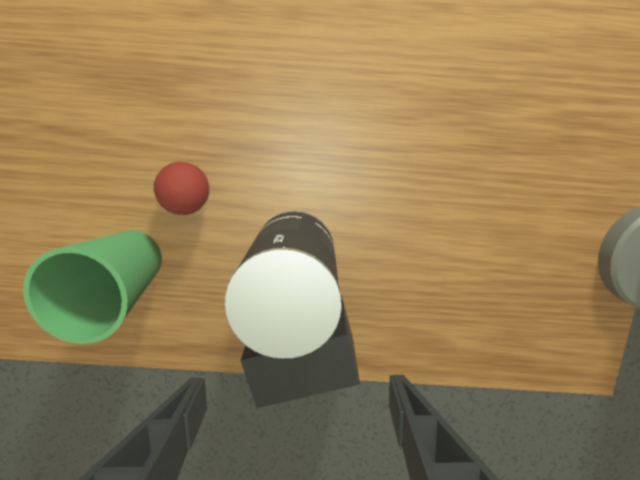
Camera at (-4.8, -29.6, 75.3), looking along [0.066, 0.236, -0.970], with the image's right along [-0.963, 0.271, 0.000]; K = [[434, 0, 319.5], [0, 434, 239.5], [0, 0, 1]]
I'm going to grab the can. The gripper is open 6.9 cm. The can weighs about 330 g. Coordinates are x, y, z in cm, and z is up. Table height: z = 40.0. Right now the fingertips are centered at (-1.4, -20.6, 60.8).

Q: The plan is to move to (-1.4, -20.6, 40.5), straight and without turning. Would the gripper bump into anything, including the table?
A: Yes.
